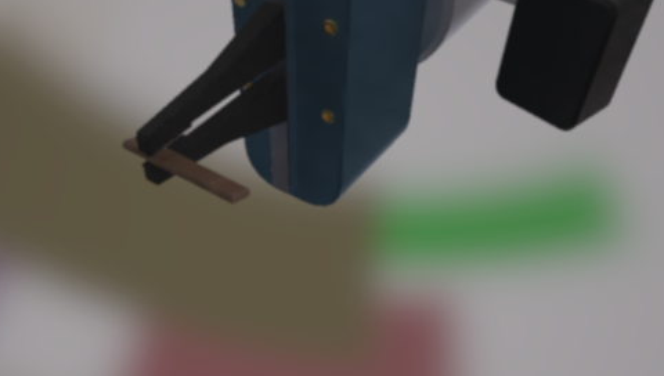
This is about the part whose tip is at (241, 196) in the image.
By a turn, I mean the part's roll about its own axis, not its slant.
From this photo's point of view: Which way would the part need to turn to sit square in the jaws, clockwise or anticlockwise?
anticlockwise
